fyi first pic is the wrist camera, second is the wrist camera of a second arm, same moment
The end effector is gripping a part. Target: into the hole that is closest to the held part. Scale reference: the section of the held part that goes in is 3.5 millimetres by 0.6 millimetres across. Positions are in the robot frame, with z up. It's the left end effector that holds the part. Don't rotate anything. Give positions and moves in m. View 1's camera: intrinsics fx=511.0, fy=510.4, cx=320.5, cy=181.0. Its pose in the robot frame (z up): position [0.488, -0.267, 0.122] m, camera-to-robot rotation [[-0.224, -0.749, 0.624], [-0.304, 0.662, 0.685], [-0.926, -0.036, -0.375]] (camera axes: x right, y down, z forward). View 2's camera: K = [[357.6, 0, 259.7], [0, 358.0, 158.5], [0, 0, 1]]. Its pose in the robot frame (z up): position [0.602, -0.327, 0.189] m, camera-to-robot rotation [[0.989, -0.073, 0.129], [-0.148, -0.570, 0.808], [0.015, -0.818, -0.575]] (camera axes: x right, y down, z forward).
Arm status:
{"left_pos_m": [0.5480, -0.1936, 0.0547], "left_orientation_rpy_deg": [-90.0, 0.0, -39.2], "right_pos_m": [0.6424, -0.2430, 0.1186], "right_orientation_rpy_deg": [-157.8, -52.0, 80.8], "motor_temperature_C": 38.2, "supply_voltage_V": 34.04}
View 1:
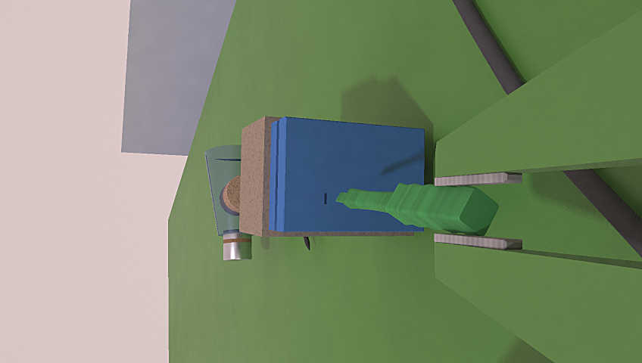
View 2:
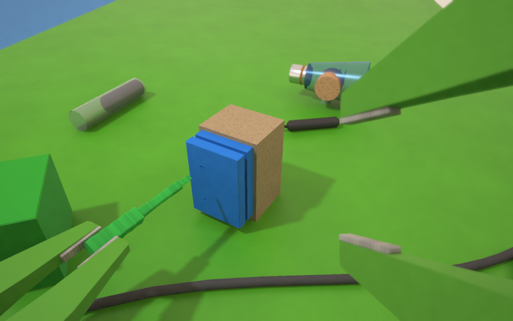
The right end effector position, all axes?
[0.6424, -0.2430, 0.1186]
